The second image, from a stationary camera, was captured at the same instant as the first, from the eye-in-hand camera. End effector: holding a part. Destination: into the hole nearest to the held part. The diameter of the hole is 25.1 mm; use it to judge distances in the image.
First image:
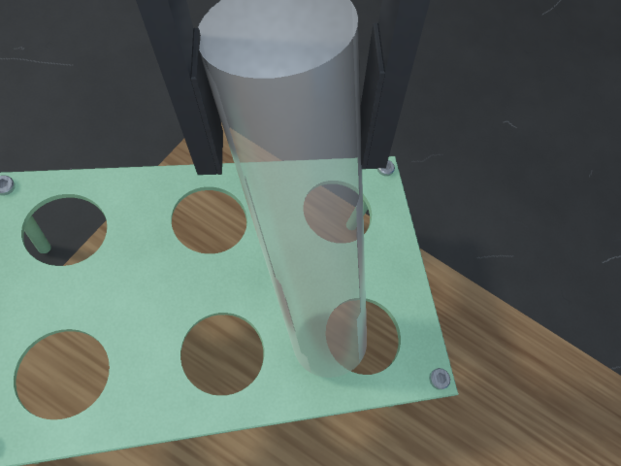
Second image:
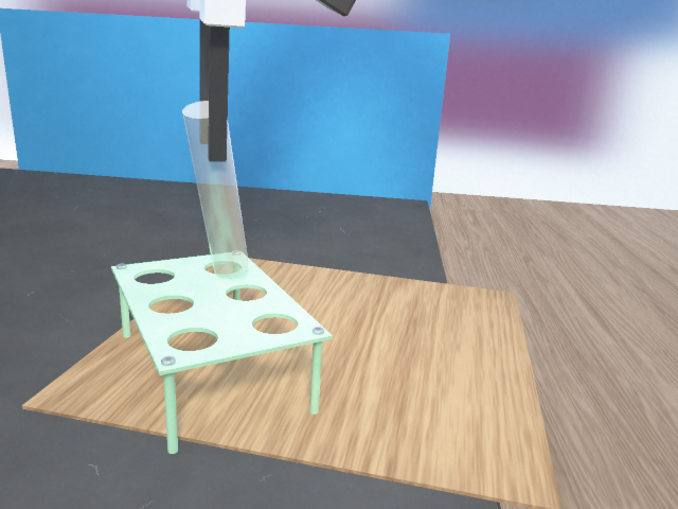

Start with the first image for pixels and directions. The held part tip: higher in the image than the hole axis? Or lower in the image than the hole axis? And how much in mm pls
3.8 mm lower

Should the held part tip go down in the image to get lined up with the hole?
No

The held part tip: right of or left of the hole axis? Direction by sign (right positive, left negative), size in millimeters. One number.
-11.9

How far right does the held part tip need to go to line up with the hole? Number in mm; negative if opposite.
11.9

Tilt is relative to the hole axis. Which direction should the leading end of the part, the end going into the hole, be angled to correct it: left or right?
left

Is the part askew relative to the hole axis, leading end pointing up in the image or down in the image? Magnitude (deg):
10° down

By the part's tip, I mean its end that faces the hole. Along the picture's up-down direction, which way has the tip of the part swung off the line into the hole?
Downward

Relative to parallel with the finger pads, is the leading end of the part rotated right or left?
Right
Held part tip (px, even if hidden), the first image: (329, 342)
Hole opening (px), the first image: (363, 335)
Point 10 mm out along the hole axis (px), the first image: (372, 327)
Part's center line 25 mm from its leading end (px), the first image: (323, 305)
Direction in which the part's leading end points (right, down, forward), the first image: [0.10, 0.57, 0.81]
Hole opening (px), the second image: (223, 267)
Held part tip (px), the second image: (231, 268)
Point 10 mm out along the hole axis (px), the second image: (222, 253)
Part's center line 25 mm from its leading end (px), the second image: (226, 237)
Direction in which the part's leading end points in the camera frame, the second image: [0.02, 0.78, 0.62]
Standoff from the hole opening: 3.5 mm
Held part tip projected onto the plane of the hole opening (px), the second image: (231, 273)
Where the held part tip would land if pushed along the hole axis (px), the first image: (327, 345)

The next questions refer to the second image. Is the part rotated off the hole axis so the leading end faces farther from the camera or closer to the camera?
Farther

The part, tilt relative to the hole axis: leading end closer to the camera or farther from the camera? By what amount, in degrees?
18° farther
